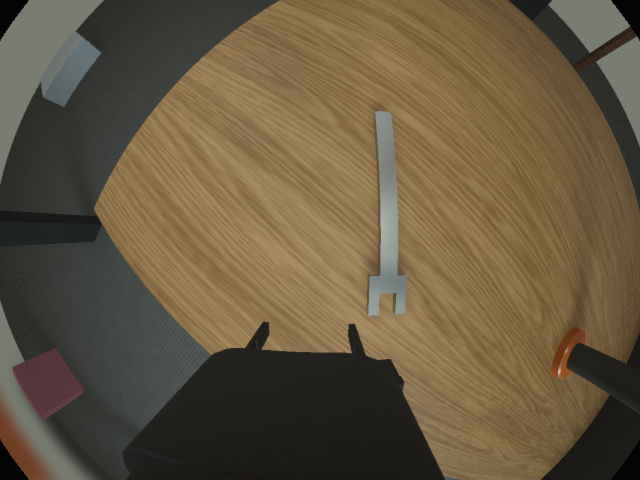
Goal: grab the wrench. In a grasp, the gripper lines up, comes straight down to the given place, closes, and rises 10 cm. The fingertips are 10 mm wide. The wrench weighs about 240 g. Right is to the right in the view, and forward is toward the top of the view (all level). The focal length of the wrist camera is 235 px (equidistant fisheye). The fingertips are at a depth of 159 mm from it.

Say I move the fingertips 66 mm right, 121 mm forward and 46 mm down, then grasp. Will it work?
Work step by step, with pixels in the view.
Open fingertips: (353, 174) and (413, 177)
Their height above the table: 2 mm
Way in: clear.
The fingers overlap it by 7 mm from their tips.
Width at the pads: 15 mm
Once gripped, the pads press on it head-on.
Weight: about 240 g
Center of mass: (387, 219), 40 mm horizontally from the middle of where it's gripped
The pads can hold that.
Answer: Yes.
